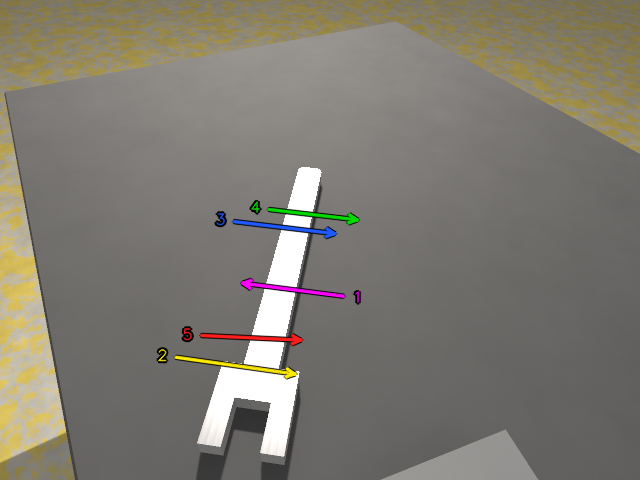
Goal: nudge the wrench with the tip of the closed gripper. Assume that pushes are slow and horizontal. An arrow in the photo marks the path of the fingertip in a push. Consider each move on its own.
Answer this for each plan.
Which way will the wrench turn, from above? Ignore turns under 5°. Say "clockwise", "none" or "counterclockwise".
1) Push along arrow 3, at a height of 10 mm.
clockwise
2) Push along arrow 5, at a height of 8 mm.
counterclockwise
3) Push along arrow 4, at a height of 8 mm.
clockwise
